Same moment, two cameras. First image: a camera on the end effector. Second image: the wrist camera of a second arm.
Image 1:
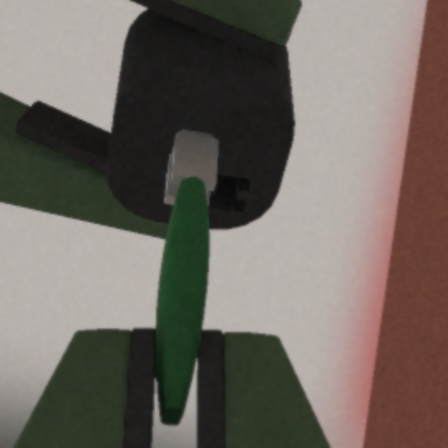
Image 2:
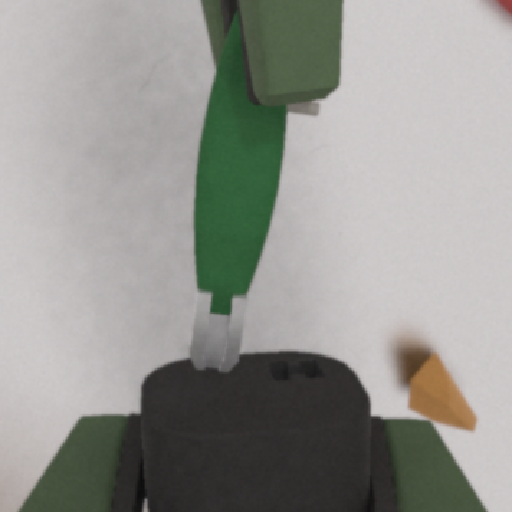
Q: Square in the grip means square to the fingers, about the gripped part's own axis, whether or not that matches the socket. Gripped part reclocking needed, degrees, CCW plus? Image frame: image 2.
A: +11°
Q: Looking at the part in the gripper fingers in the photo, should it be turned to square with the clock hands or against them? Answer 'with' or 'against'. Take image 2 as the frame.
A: against
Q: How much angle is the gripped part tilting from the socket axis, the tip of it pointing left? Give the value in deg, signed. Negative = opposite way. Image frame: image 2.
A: 10
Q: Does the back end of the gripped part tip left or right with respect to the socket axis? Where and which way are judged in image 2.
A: right
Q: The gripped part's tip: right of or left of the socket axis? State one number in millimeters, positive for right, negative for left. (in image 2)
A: -8.8
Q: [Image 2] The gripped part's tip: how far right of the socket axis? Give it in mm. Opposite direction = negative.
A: -8.8
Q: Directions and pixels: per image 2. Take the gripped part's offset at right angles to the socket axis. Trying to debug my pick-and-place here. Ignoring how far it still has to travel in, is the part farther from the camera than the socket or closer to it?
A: Closer
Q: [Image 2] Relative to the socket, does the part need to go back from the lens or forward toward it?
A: Back from the lens, 6.5 mm.
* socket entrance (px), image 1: [226, 193]
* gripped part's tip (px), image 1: [193, 141]
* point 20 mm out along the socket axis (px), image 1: [227, 308]
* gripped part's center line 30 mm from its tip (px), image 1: [176, 364]
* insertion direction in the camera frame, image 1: [0.02, -0.64, 0.77]
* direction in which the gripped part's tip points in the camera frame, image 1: [0.05, -0.75, 0.66]
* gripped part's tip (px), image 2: [211, 365]
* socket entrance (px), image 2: [295, 369]
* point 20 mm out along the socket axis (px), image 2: [293, 187]
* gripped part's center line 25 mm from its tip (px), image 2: [246, 114]
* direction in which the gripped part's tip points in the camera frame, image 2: [-0.14, 0.95, 0.29]
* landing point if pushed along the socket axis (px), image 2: [213, 394]
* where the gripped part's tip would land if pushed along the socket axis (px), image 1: [194, 125]
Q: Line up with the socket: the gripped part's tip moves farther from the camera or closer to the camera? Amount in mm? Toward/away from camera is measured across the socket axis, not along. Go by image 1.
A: farther, 10.2 mm
